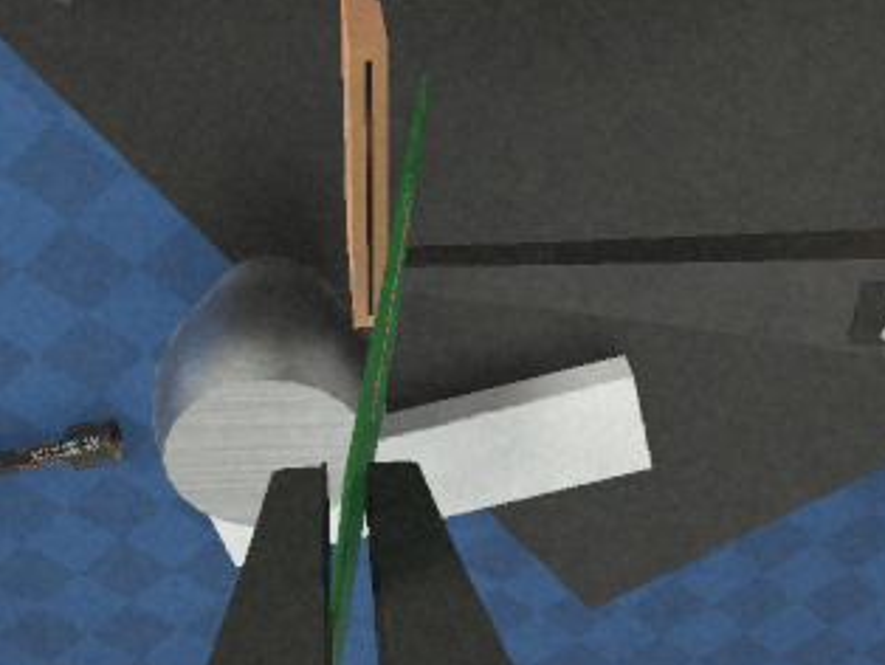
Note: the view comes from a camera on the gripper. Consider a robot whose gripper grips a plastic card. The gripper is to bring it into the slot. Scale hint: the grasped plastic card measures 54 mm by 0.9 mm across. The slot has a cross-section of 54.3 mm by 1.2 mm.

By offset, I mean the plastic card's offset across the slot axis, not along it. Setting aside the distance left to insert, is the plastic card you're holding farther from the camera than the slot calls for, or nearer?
Farther
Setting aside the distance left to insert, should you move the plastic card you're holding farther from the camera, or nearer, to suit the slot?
Nearer
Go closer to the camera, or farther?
Closer.
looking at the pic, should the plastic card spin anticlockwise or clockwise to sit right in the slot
anticlockwise
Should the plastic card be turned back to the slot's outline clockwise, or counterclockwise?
counterclockwise
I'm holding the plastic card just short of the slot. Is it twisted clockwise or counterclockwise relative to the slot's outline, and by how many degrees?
Clockwise, 5 degrees.
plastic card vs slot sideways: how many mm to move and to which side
7 mm, left
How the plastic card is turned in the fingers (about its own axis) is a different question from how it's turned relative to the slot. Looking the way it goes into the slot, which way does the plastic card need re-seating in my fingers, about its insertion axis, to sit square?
Counterclockwise
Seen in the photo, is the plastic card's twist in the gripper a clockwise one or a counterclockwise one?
It's a clockwise twist.
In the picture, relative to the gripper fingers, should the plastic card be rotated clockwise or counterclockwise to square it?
It should be rotated counterclockwise.
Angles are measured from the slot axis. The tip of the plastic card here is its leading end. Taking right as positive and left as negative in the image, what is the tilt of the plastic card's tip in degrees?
11°
